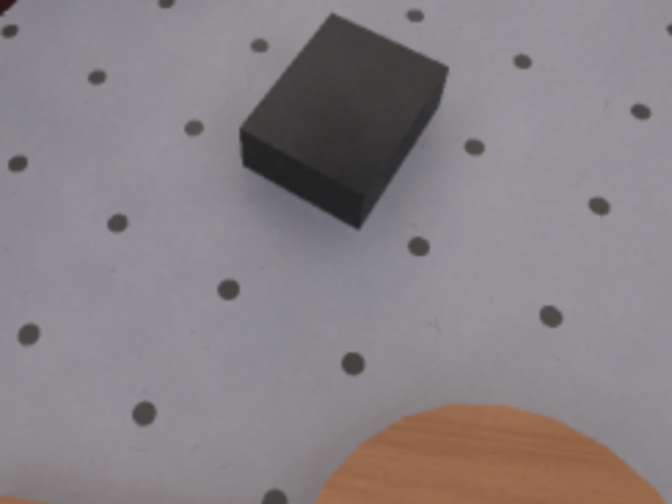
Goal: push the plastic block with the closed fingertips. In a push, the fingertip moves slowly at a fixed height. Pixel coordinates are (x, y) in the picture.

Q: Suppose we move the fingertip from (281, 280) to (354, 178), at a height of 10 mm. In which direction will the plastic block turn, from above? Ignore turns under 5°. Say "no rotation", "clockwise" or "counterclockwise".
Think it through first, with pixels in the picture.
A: In the picture, it goes mostly up.
The center of mass is at (344, 116). Projected to the push's height, it's at (344, 121).
The push's line passes right of the center of mass.
Pushing up, right of the center of mass, turns it counterclockwise.
Answer: counterclockwise
